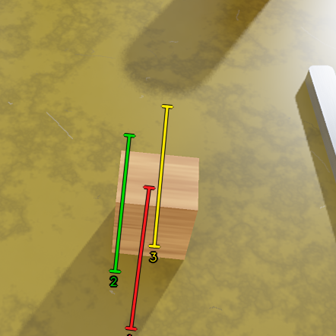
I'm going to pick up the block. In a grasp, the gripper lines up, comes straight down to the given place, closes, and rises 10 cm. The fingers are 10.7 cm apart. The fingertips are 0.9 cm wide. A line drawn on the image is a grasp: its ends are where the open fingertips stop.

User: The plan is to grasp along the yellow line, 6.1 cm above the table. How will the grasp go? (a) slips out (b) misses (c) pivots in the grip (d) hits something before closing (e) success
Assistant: b
